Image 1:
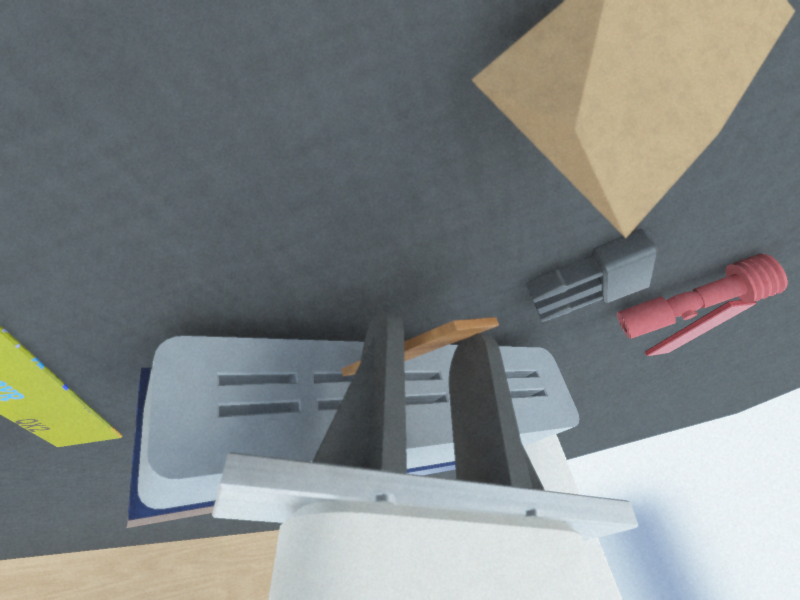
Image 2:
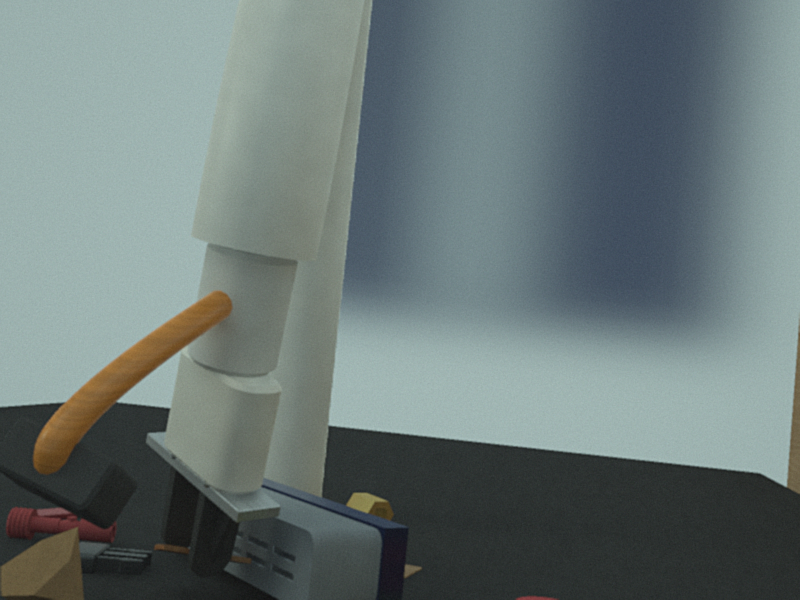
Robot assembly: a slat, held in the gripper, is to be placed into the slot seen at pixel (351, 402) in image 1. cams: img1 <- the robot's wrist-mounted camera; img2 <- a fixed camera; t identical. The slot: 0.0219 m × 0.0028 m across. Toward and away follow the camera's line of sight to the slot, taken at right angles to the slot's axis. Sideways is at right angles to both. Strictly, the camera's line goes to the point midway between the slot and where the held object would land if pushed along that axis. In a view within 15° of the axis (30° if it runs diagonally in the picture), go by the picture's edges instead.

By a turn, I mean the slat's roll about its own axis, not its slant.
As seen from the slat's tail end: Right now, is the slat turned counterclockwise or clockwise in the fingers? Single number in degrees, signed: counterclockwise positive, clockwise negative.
26.3
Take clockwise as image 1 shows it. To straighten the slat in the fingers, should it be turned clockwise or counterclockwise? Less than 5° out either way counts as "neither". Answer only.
clockwise
